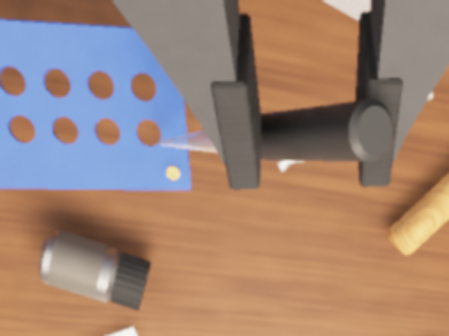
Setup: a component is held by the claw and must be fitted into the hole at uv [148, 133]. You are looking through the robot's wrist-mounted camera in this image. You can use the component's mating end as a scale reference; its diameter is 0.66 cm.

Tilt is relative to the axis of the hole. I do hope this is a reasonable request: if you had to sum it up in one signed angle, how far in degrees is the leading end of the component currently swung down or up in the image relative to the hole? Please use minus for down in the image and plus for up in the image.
-3°
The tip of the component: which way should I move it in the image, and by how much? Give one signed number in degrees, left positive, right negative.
-21°
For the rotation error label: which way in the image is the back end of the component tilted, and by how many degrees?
Right, 21°
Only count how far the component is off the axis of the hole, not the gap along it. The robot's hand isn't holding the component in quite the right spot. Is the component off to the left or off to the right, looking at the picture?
It's off to the right.
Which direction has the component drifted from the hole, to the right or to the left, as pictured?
It has drifted to the right.
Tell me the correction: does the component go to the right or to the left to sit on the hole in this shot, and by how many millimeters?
To the left, 4 millimeters
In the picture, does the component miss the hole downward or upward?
It misses downward in the picture.
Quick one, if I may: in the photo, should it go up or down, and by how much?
Up, 3 mm
